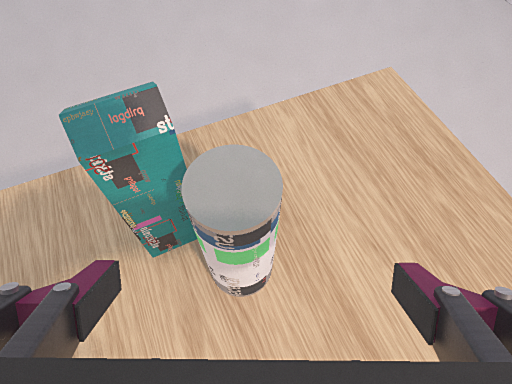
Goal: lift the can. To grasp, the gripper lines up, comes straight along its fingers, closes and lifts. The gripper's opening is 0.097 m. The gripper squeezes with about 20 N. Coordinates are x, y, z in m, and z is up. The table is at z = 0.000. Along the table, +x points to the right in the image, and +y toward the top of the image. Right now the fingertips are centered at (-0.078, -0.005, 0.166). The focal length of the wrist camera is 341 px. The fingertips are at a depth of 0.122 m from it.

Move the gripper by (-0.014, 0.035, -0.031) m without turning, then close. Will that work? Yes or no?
No
